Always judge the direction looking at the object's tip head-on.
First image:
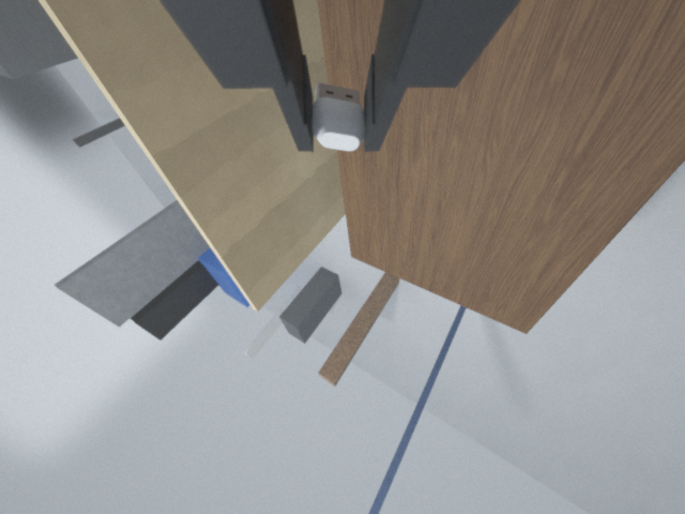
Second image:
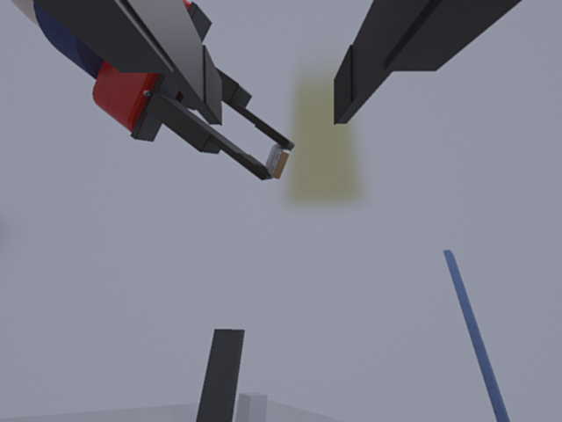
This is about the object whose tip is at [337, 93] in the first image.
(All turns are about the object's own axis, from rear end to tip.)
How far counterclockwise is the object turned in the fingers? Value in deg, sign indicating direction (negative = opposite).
13
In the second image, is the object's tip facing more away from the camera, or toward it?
Toward
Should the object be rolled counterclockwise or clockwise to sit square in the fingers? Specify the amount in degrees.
Clockwise, 13 degrees
